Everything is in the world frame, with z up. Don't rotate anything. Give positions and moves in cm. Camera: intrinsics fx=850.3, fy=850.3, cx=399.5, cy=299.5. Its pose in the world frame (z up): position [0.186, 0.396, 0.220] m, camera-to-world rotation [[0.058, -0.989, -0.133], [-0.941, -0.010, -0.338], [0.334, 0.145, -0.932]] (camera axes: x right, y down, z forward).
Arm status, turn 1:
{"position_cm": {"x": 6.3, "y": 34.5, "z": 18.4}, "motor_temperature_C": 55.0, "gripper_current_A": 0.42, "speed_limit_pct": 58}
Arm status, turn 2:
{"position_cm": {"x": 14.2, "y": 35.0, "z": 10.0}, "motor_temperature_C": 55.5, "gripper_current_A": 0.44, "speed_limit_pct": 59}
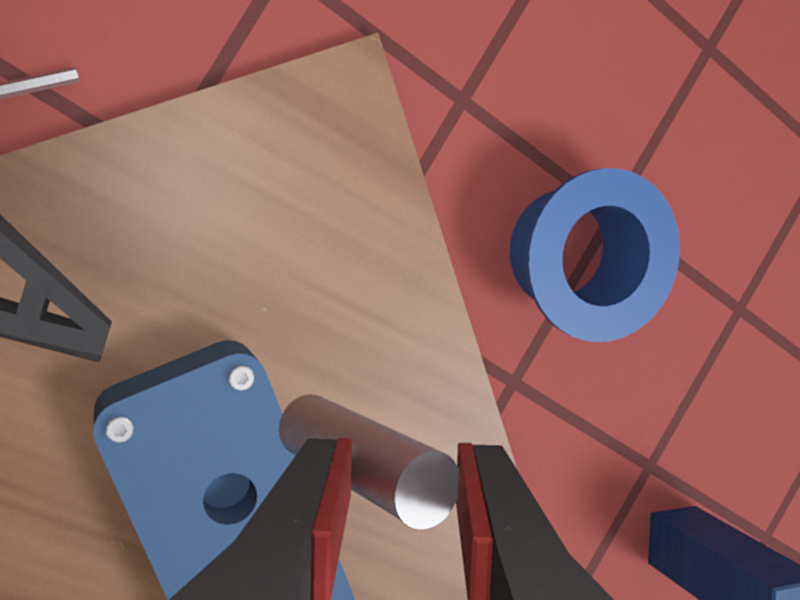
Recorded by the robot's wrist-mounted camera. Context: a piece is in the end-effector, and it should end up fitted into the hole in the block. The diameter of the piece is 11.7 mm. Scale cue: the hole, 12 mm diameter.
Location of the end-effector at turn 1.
{"x": 6.3, "y": 34.5, "z": 18.4}
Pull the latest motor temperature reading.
55.5 C
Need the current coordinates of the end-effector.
{"x": 14.2, "y": 35.0, "z": 10.0}
